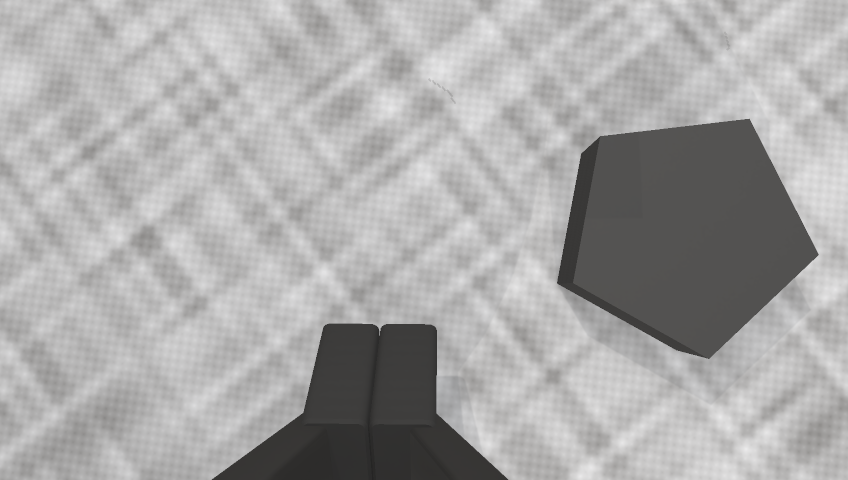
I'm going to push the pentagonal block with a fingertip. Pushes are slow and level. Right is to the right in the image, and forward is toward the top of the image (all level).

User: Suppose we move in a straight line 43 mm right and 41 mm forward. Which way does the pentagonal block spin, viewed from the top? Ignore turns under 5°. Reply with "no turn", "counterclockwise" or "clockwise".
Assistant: clockwise

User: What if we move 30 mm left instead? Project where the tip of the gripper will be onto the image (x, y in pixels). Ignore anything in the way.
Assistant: (222, 368)
